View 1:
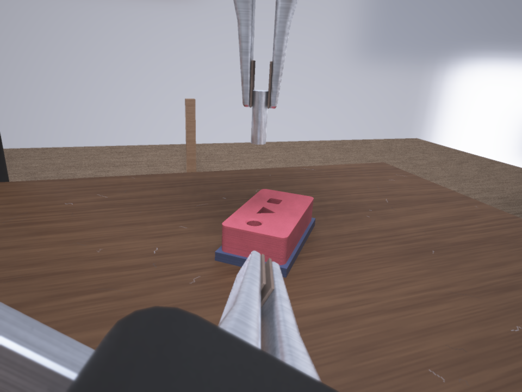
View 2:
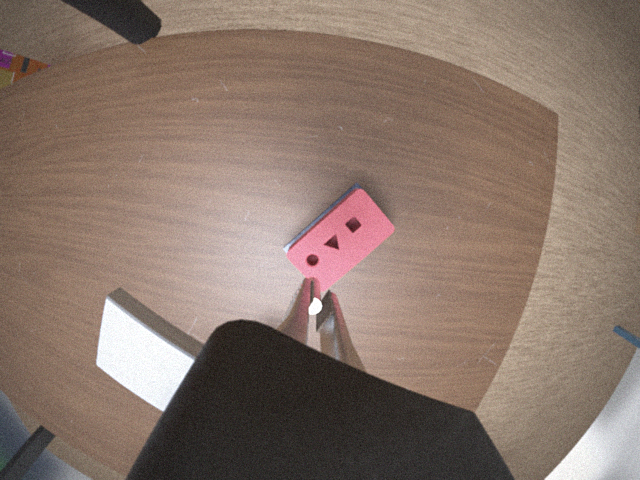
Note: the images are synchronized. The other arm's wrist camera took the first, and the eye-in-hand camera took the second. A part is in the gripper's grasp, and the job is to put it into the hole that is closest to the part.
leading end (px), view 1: [258, 143]
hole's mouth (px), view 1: [254, 222]
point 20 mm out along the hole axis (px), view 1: [255, 194]
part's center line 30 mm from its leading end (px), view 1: [260, 93]
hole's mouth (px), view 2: [312, 260]
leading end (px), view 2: [312, 283]
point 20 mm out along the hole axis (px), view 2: [312, 267]
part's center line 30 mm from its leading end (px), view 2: [312, 304]
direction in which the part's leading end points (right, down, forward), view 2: [-0.01, -0.21, 0.98]
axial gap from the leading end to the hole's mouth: 54.3 mm
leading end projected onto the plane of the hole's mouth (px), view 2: [313, 259]
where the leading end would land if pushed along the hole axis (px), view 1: [254, 221]
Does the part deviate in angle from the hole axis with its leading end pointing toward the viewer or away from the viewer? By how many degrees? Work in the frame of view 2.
0°
